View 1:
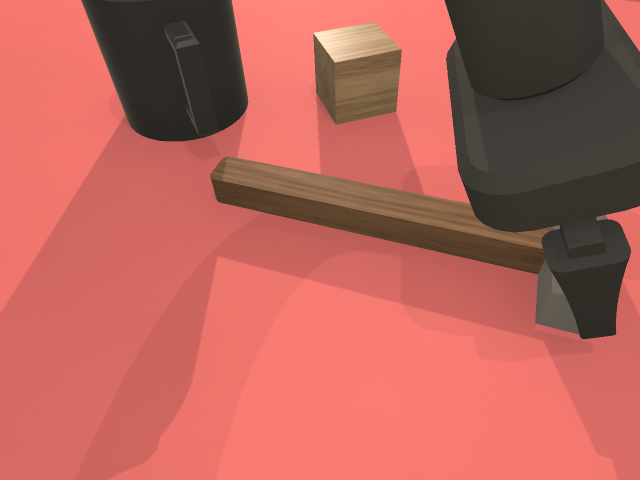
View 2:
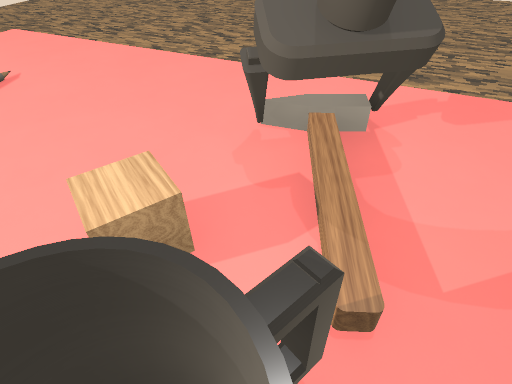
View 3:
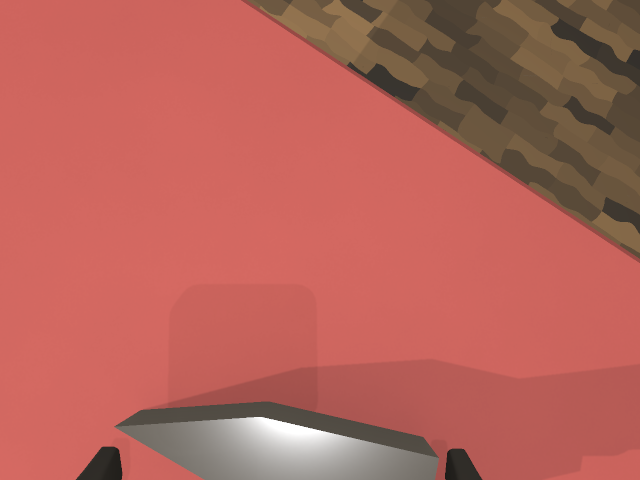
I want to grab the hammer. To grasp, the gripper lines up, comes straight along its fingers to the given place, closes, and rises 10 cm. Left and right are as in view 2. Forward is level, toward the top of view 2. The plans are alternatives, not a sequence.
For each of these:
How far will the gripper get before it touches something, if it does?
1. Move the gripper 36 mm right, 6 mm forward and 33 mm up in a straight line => All the way
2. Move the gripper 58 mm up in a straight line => All the way
